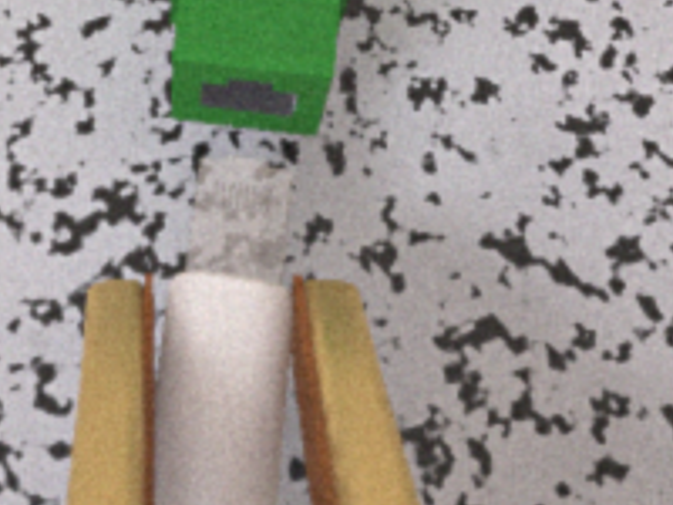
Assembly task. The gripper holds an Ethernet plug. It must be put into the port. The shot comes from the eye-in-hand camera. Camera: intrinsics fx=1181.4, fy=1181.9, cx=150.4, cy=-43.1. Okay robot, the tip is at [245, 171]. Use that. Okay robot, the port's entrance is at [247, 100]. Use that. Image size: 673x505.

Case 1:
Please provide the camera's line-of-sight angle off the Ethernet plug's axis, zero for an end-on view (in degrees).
69°

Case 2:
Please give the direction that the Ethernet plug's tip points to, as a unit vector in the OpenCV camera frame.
[0.15, -0.85, 0.50]

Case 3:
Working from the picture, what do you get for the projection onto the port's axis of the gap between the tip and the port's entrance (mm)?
9.4 mm

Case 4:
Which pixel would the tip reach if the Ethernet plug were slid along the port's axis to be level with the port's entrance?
[252, 104]

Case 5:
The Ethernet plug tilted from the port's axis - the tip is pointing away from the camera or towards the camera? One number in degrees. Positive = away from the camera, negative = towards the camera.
-1

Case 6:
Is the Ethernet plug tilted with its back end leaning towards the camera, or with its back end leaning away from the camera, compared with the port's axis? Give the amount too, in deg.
away, 1°

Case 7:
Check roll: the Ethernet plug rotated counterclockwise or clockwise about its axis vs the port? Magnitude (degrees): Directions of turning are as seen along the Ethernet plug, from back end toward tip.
0°

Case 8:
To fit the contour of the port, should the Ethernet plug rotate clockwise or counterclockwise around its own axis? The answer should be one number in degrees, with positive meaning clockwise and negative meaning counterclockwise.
0
